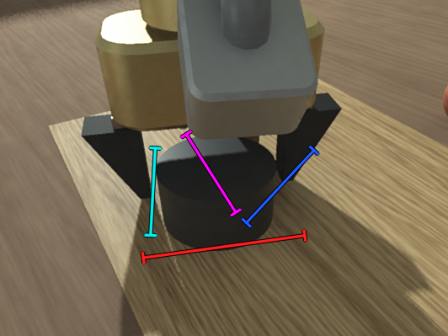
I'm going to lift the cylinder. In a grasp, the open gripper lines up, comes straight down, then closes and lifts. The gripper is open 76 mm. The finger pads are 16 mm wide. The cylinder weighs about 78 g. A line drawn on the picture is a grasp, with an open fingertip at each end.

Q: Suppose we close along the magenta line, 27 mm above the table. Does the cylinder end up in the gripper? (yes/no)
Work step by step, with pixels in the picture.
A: Open fingertips: (186, 134) and (235, 212)
Way in: clear.
The fingers overlap it by 4 mm from their tips.
Width at the pads: 59 mm
Once gripped, the pads press on it head-on.
Weight: about 78 g
Center of mass: (217, 189), 3 mm horizontally from the middle of where it's gripped
The pads can hold that.
Answer: yes
